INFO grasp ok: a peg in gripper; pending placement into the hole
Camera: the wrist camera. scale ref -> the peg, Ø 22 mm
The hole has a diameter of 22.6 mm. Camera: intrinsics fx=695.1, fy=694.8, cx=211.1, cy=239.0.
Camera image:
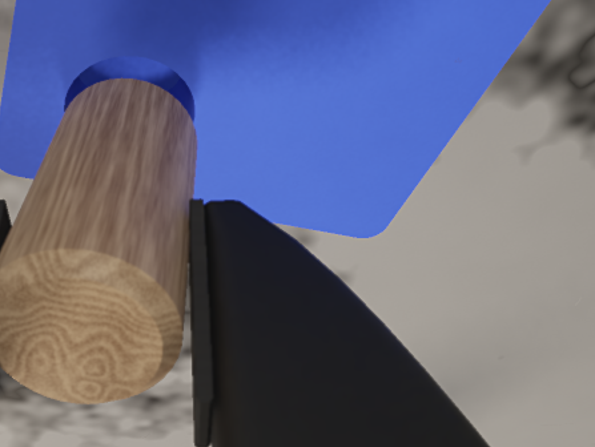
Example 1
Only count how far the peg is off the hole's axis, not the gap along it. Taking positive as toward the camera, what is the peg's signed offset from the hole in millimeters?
+2.2 mm

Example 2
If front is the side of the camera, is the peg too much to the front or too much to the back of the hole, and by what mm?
Too much to the front, 2.2 mm.

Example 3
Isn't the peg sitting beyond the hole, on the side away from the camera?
No

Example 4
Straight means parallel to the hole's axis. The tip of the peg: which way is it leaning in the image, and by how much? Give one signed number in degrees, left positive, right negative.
-7°

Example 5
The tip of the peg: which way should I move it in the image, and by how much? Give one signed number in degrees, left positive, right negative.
7°

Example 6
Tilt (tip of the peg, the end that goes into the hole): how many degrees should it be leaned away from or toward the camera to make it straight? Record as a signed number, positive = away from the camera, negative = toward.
-12°

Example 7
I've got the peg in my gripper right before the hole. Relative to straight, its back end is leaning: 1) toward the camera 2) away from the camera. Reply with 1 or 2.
1
